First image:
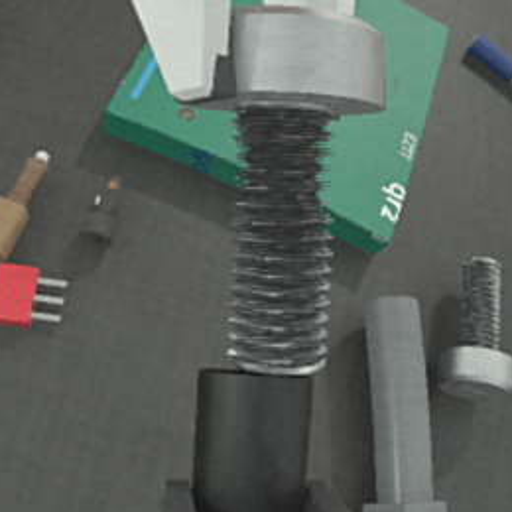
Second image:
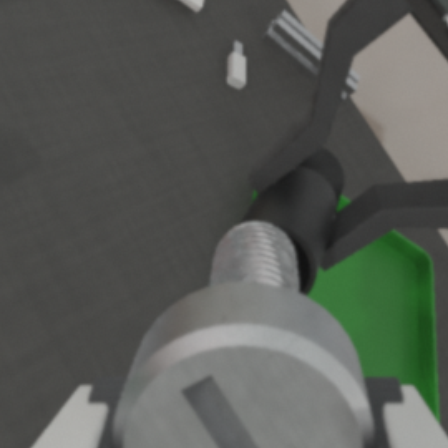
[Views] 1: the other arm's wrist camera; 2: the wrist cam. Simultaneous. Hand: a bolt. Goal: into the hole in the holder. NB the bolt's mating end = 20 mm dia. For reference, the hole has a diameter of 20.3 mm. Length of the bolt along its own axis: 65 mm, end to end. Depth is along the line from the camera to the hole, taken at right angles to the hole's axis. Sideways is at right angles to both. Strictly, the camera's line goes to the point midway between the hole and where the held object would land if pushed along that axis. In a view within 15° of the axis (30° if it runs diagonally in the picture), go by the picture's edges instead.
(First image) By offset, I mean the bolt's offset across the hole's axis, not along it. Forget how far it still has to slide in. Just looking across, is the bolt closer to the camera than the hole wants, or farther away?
farther away
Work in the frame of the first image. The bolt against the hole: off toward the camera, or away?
away
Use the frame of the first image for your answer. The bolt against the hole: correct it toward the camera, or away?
toward the camera
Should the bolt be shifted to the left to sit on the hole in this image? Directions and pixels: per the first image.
Yes
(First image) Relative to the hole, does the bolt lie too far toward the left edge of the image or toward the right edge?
It lies too far toward the right edge.
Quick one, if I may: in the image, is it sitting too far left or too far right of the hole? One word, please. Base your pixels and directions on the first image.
right
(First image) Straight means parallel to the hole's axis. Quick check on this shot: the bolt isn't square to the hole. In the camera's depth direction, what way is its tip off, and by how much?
Away from the camera, 14.1°
